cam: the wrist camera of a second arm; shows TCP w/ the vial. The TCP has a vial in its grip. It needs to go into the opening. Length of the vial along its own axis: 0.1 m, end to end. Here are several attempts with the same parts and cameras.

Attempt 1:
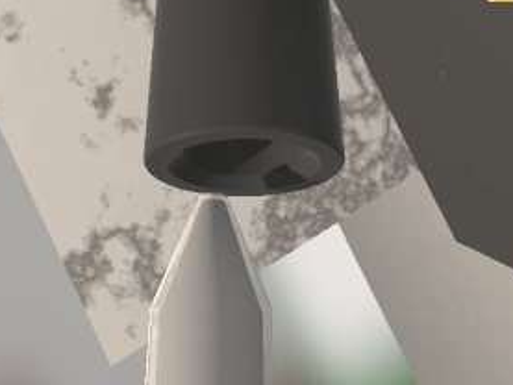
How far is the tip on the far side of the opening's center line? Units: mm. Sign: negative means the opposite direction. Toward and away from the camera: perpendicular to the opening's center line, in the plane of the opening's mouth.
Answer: 5

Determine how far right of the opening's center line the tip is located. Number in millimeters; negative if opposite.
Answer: -4
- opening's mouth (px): x=244, y=167
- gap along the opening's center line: 2 mm

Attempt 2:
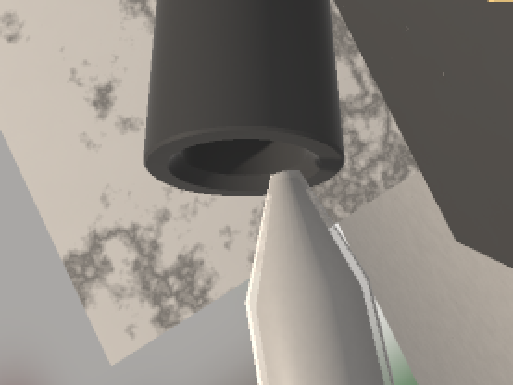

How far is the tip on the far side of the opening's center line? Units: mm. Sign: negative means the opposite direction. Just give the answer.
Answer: -2

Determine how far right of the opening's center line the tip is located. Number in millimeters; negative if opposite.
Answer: 5
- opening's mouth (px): x=244, y=167
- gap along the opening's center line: 2 mm

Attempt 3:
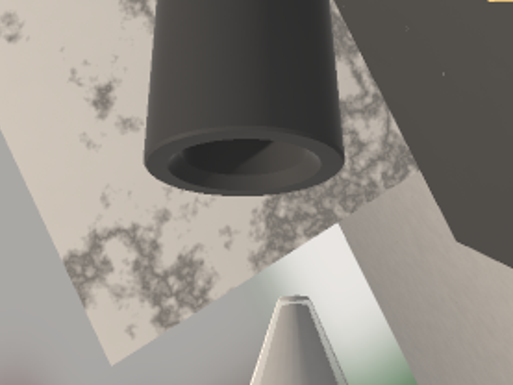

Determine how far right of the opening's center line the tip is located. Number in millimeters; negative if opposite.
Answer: 6
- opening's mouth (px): x=244, y=167
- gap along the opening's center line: 16 mm

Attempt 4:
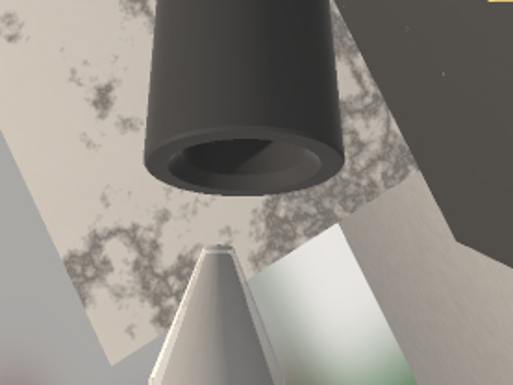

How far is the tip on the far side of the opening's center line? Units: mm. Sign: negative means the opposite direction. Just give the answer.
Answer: -1

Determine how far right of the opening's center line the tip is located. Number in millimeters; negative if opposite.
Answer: -3
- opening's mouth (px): x=244, y=167
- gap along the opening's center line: 10 mm

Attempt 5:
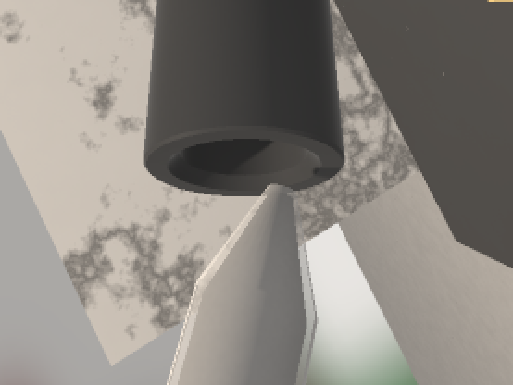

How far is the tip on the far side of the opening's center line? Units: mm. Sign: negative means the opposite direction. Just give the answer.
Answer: 1

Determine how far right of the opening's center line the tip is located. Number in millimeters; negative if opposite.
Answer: 5
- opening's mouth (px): x=244, y=167
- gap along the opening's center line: 3 mm

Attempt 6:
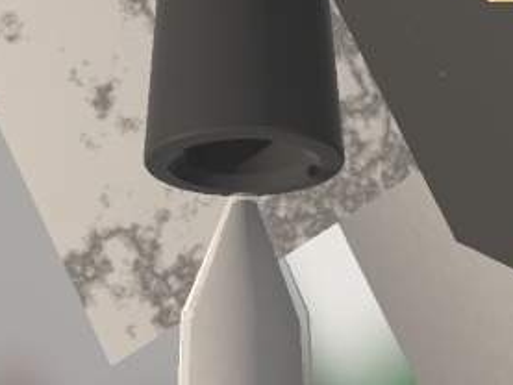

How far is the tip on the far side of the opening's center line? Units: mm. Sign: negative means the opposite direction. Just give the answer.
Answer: 0

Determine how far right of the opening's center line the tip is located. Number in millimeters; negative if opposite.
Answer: 0
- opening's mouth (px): x=244, y=167
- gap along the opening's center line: 4 mm

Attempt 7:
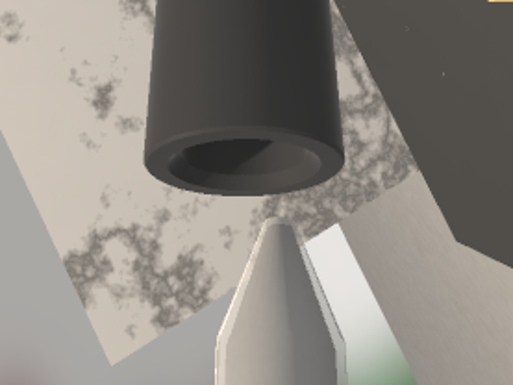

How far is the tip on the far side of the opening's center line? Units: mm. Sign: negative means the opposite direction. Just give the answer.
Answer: 2

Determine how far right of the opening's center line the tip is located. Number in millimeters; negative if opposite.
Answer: 4
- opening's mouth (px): x=244, y=167
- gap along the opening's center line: 6 mm
